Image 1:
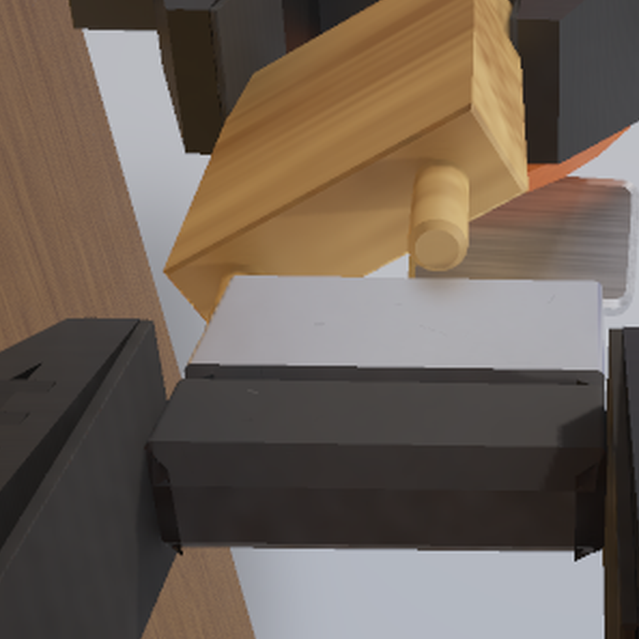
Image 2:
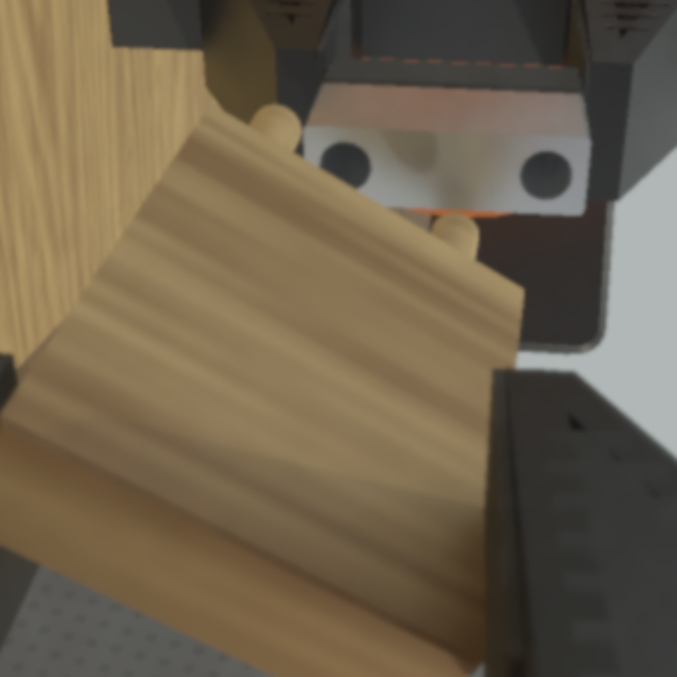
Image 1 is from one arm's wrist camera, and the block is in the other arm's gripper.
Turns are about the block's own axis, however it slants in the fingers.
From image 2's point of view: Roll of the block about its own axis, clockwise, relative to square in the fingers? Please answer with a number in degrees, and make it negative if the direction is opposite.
29
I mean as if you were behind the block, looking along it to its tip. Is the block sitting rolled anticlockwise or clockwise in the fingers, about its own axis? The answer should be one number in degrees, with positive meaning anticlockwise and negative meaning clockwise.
-29
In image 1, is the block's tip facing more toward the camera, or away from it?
toward
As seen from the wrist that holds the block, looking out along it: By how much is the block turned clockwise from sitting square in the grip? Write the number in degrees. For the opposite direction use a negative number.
29
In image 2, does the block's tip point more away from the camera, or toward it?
away
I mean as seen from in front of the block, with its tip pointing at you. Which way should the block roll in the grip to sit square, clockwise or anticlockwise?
clockwise
